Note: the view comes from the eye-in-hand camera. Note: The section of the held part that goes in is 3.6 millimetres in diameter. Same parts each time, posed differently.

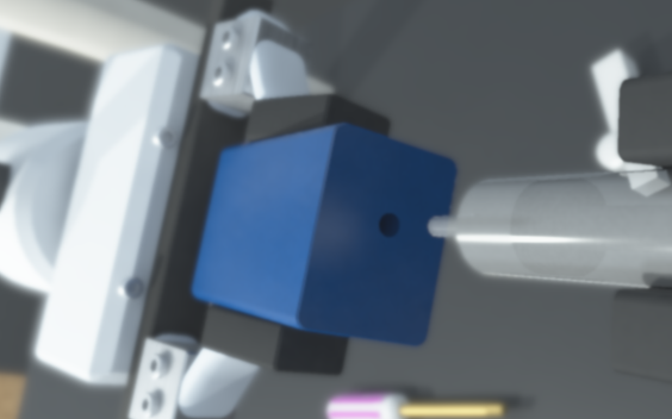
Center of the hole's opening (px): [389, 225]
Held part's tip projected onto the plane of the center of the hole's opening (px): [394, 225]
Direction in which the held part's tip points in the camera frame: [-0.64, -0.01, 0.77]

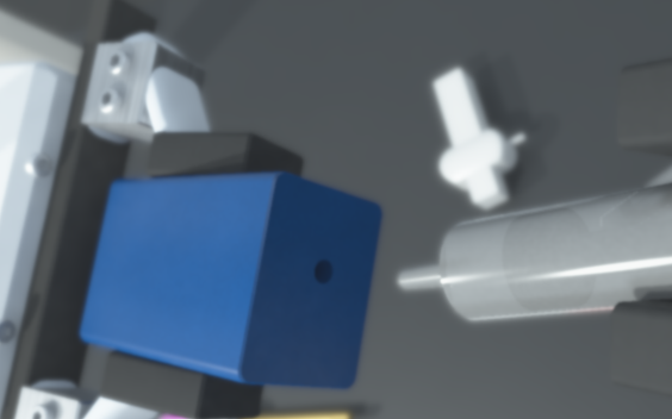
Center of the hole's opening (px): [323, 271]
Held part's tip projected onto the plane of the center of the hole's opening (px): [313, 271]
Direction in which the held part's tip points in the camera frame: [-0.75, 0.14, 0.64]

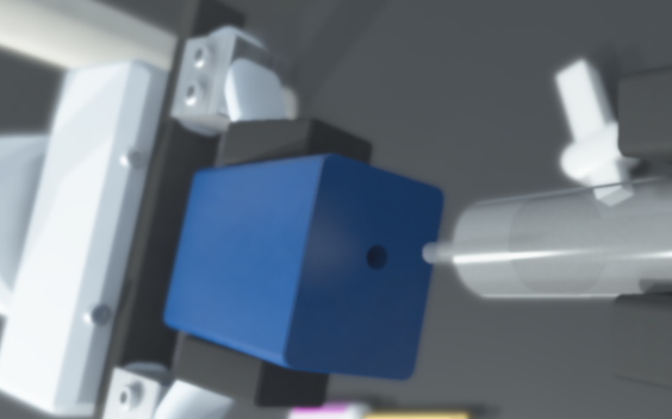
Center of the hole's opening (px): [377, 257]
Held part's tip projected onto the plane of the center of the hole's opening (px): [390, 250]
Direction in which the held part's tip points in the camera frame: [-0.66, 0.07, 0.75]

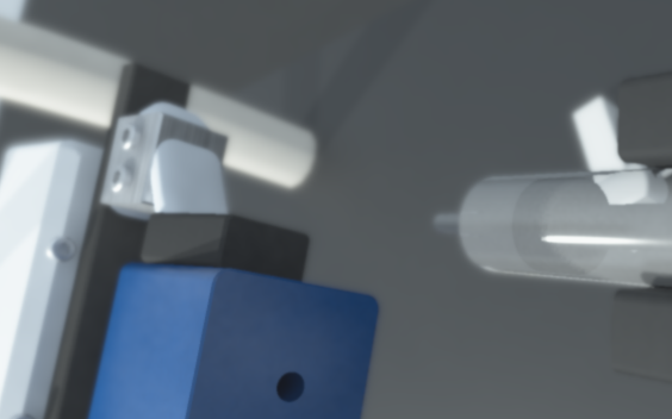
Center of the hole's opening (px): [290, 386]
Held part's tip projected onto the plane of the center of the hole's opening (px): [439, 223]
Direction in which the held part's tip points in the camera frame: [-0.62, -0.02, 0.79]

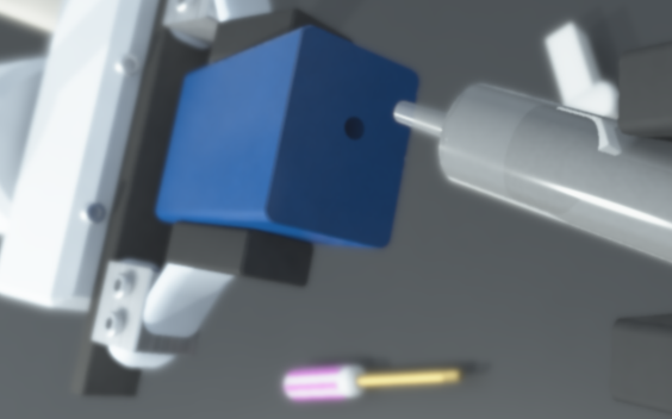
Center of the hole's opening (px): [354, 128]
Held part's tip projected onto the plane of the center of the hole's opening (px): [319, 126]
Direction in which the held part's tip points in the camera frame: [-0.77, -0.33, 0.55]

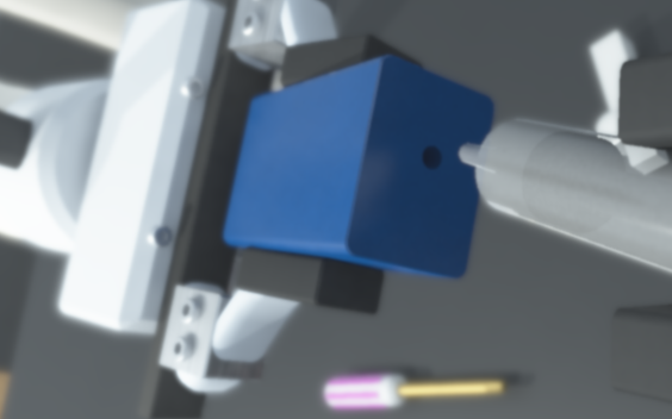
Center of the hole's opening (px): [432, 157]
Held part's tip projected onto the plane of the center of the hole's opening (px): [426, 157]
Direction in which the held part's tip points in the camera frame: [-0.51, -0.24, 0.82]

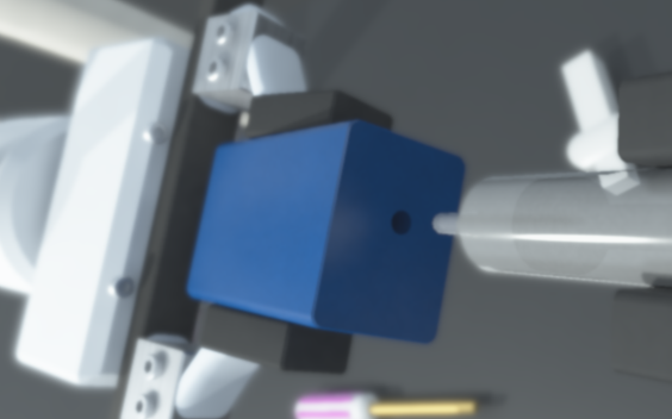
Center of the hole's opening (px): [401, 222]
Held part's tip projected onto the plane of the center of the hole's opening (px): [401, 222]
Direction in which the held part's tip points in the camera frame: [-0.62, -0.02, 0.79]

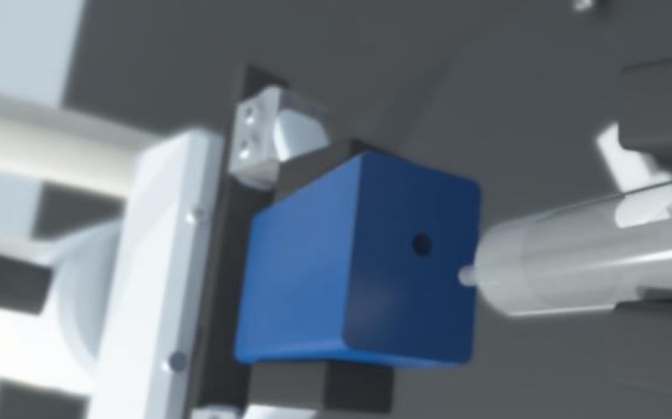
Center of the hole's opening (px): [422, 244]
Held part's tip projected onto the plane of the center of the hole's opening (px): [431, 284]
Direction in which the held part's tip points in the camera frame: [-0.51, 0.14, 0.85]
